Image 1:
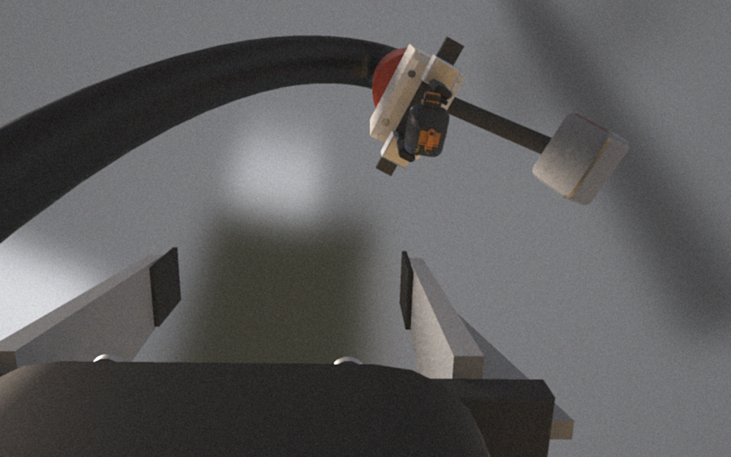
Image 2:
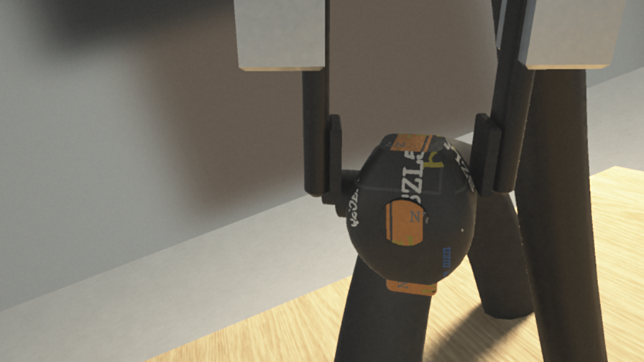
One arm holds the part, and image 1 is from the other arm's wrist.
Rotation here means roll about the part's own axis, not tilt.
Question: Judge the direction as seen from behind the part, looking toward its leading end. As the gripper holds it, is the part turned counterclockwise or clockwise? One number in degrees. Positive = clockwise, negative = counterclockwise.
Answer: 19
